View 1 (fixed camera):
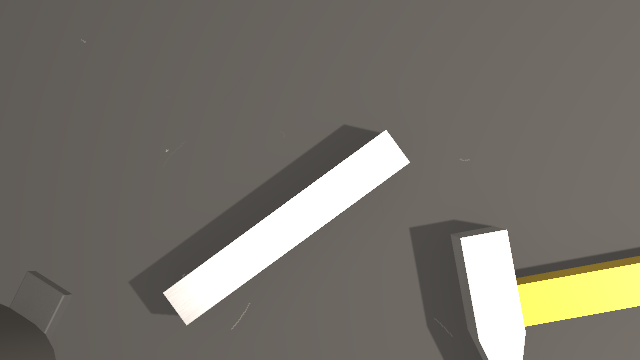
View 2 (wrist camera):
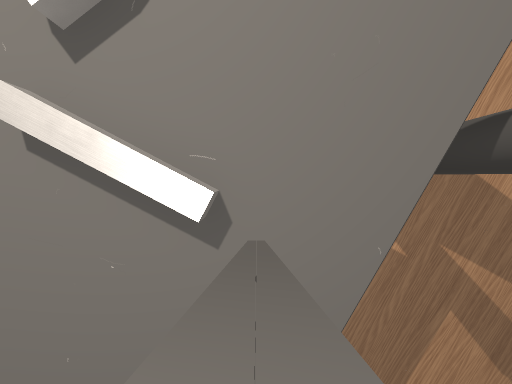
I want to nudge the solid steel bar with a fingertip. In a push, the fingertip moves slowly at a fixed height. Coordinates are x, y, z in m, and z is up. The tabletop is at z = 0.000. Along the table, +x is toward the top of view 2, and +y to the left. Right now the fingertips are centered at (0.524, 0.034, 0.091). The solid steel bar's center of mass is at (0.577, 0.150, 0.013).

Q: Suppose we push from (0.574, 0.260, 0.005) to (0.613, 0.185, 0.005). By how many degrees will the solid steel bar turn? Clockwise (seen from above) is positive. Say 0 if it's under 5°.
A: 20
